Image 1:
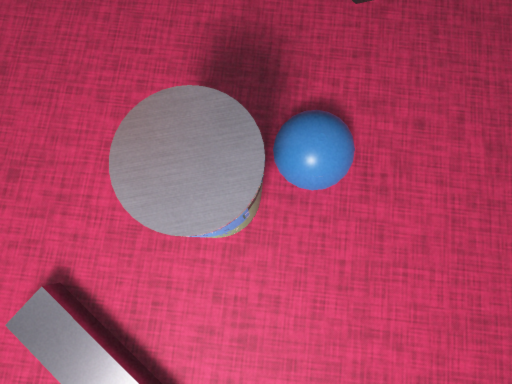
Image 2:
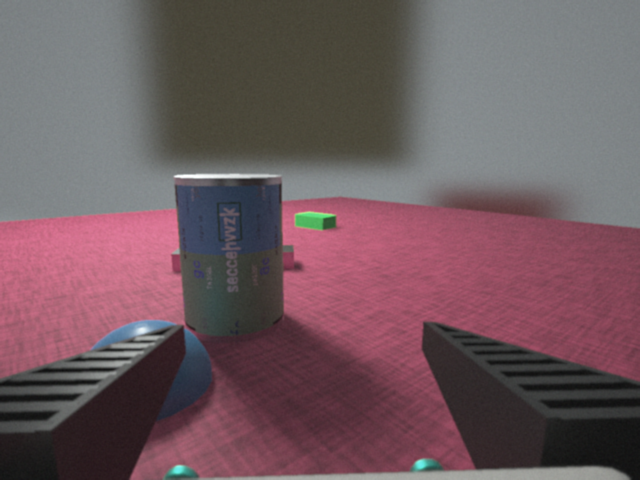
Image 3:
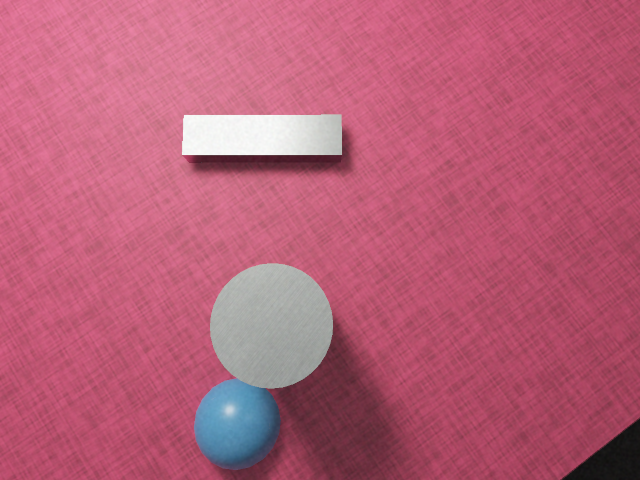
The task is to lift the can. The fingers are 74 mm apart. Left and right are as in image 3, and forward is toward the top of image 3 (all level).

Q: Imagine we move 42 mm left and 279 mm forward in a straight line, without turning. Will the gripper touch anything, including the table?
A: Yes
